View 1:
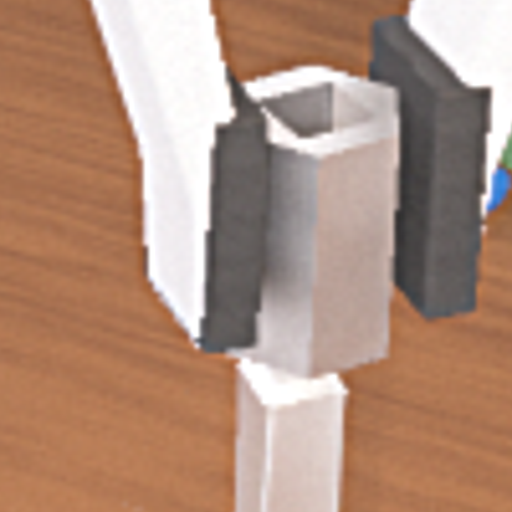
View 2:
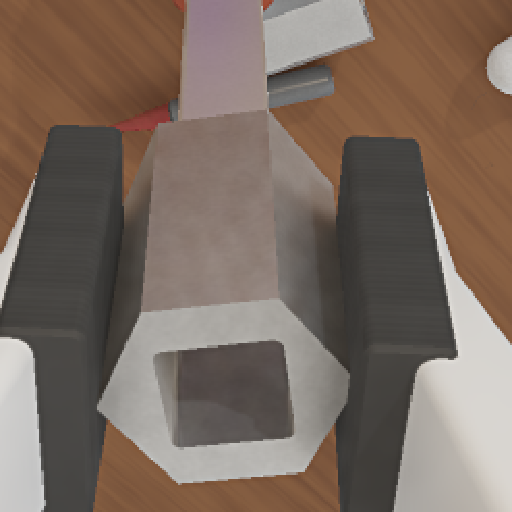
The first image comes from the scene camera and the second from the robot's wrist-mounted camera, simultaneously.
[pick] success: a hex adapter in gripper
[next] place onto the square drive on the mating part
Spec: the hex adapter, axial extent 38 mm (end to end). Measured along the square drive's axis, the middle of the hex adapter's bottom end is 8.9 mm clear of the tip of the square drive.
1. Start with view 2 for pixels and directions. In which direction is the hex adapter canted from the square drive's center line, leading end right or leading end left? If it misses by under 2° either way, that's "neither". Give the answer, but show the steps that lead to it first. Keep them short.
Leading end at (225, 195)
30 mm back along its center line: (225, 347)
If it were straight, that would be at (225, 347)
The difference has a component of 0.0 px right
At about 9.42 px/mm, that's 0.0 / 9.42 = 0.0 mm
Its rear end leans asin(0.0 / 30) = 0° that way
Answer: neither

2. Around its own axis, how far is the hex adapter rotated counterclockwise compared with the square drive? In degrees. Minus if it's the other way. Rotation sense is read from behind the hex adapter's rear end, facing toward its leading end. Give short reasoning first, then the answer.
Across its leading end, its midline runs from (127, 206) to (325, 183)
Matched to the square drive, that would run from (126, 192) to (325, 198)
So it's rolled about 10° counterclockwise
Answer: 10

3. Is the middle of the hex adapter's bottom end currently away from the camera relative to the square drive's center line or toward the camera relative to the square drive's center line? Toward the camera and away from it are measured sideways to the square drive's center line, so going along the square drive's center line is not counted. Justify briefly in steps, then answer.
View 2: leading end at (225, 195), square drive at (222, 192)
View 1: leading end at (306, 333), square drive at (292, 365)
Let g be the gap along the axis, d the offset away from view 2's camera, and s the offset to the right in view 2
s ≈ 0.4 mm
In view 2 it looks 0.3 mm out along the axis: 0.54 g + 0.84 d = 0.3
In view 1 it looks 4.8 mm out along the axis: 0.84 g + 0.49 d - 0.23 s = 4.8
Solving: g = 9.0 mm, d = -5.4 mm
Answer: Toward
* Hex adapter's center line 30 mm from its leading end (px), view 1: (314, 156)
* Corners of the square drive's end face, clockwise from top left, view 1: (247, 353), (311, 341), (338, 377), (272, 389)
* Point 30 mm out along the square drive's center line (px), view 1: (299, 192)
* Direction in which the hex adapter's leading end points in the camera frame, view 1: [0.00, 0.84, 0.55]
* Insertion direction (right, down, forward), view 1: [0.00, 0.84, 0.55]
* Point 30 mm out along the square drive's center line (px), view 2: (222, 333)
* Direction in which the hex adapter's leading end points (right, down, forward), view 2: [0.04, -0.55, 0.83]
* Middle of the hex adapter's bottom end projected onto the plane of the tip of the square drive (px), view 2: (225, 159)
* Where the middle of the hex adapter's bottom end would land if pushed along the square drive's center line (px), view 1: (304, 383)
